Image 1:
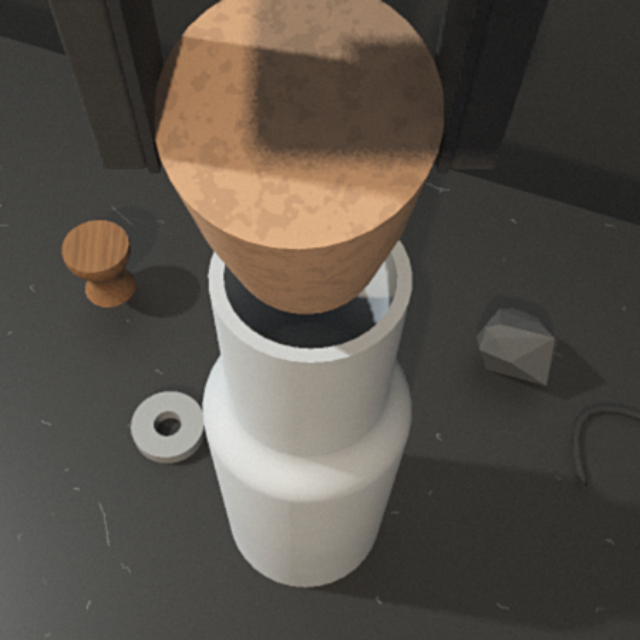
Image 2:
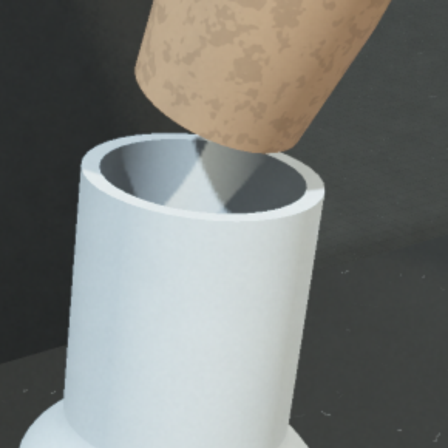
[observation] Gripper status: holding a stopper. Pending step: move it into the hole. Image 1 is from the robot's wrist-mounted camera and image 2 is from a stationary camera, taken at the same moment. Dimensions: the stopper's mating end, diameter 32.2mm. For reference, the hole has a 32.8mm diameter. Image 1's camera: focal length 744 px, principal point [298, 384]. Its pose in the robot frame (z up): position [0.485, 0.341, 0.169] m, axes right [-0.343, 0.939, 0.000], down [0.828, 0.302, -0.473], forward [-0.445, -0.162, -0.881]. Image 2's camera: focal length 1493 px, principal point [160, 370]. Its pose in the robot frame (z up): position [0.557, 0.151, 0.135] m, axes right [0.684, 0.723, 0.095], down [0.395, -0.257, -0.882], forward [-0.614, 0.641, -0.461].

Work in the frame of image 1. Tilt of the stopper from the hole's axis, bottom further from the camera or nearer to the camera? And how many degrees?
further, 19.1 deg
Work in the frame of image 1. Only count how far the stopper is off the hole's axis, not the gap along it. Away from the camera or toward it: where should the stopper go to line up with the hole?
Away from it
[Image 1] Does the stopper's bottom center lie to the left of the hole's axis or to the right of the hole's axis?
left
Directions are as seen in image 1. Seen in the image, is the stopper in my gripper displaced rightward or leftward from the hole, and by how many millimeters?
Leftward, 0.8 mm
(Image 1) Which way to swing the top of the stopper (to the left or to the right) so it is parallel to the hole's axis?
right
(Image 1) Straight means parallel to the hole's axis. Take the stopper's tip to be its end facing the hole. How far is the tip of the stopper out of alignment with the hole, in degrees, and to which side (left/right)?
1.5 degrees, right
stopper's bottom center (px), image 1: [306, 237]
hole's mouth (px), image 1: [310, 274]
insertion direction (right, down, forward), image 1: [0.00, 0.47, 0.88]
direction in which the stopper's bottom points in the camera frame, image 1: [0.03, 0.16, 0.99]
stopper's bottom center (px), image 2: [218, 99]
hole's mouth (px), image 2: [203, 174]
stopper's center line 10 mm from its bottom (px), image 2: [244, 43]
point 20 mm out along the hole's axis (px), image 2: [217, 49]
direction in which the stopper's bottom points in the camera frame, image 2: [-0.37, 0.73, 0.58]
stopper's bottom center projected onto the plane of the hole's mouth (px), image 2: [209, 178]
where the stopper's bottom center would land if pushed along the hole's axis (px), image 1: [305, 280]
